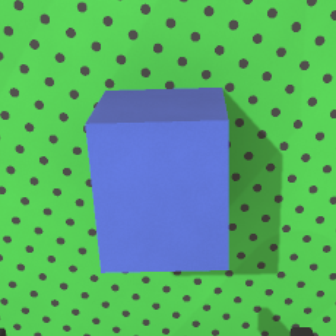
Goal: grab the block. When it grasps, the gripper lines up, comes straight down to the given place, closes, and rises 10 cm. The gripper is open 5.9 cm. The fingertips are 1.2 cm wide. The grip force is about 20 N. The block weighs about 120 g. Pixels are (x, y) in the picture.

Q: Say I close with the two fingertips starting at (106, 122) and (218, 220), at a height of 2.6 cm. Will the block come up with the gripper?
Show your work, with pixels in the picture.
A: Way in: a finger hits the block at (218, 260).
Answer: No
